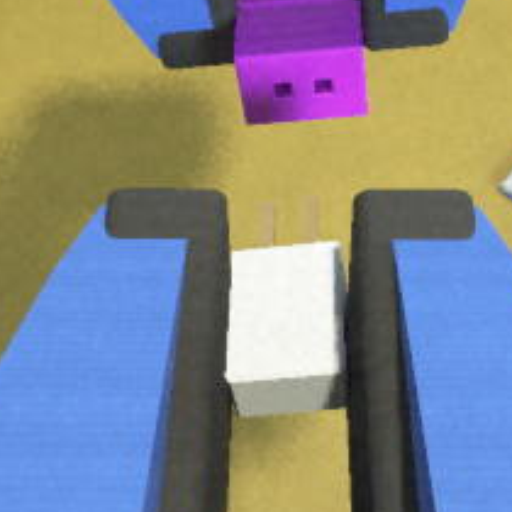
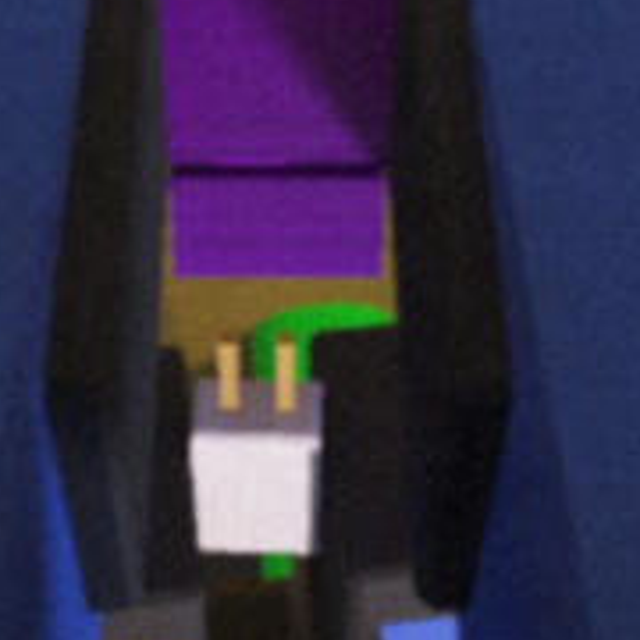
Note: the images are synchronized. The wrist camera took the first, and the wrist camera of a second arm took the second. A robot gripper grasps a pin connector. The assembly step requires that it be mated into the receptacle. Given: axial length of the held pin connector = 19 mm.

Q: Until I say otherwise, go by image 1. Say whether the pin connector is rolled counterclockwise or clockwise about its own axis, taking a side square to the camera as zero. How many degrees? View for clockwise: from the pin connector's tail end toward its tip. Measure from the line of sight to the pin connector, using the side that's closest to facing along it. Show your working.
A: Across its tip, its midline runs from (262, 207) to (318, 201)
Square to the camera, that would run from (261, 204) to (318, 204)
So it's rolled about 8° counterclockwise
So: 8° counterclockwise
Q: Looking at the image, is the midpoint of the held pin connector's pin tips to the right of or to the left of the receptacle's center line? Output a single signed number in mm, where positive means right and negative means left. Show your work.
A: Tip at (290, 204), receptacle at (302, 89)
Gap along the axis ≈ 11.8 mm
Pushed straight in, it lands at (290, 112)
Its miss has a component of 12.0 px left
Scale that way ≈ 11.42 px/mm
Offset = 12.0 / 11.42 = 1.1 mm
So: -1.1
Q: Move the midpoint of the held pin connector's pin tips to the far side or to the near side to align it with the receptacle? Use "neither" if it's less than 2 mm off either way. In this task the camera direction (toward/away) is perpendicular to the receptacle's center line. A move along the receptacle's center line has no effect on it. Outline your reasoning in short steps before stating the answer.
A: Image 1: tip at (290, 204), receptacle at (302, 89)
Image 2: tip at (256, 337), receptacle at (278, 229)
Let g be the gap along the axis, d the offset away from image 1's camera, and s the offset to the right in image 1
s ≈ -1.1 mm
In image 1 it looks 9.1 mm out along the axis: 0.6 g + 0.8 d + 0.01 s = 9.1
In image 2 it looks 6.4 mm out along the axis: 0.69 g - 0.72 d - 0.08 s = 6.4
Solving: g = 11.8 mm, d = 2.5 mm
So: near side
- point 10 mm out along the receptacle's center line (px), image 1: (303, 165)
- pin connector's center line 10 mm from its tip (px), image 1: (290, 298)
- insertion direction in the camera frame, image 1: [0.00, -0.67, 0.74]
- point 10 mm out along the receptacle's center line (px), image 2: (278, 349)
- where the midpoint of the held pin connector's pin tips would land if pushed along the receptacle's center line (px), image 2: (255, 198)
